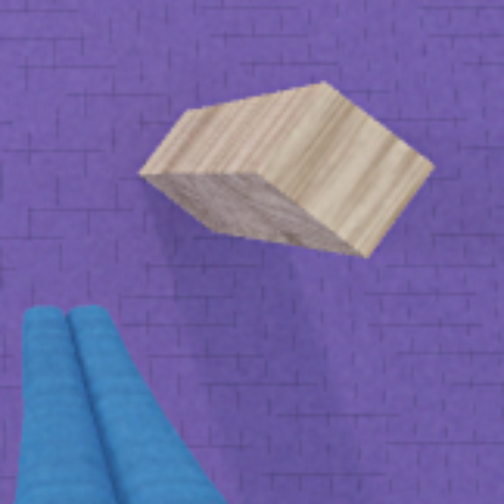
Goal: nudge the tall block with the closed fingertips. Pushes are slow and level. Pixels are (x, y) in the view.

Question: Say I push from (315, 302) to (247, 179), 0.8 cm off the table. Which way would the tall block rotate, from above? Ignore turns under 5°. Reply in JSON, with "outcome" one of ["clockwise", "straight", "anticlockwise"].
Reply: {"outcome": "anticlockwise"}
